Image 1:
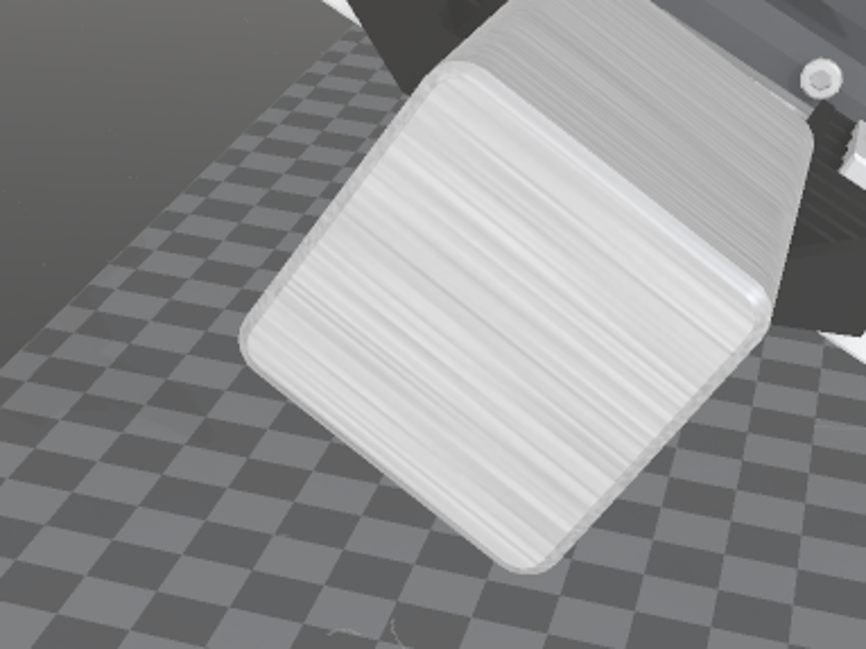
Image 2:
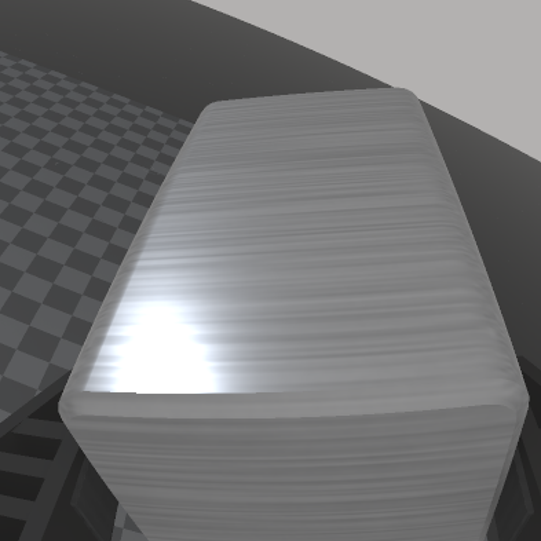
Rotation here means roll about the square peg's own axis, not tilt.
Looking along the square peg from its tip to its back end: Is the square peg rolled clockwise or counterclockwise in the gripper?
Clockwise
